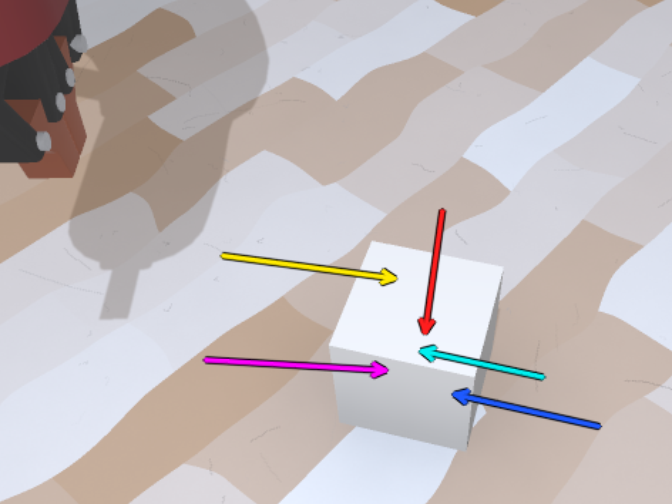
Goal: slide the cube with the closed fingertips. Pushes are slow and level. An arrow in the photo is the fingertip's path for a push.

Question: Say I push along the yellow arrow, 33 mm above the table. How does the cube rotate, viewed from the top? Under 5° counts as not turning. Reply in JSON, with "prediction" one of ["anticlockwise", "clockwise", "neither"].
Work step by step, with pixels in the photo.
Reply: The push goes from (223, 255) to (394, 278).
In the photo, it goes mostly right.
The center of mass is at (419, 347). Projected to the push's height, it's at (419, 315).
The push's line passes above the center of mass.
Pushing right, above the center of mass, turns it clockwise.
Answer: {"prediction": "clockwise"}
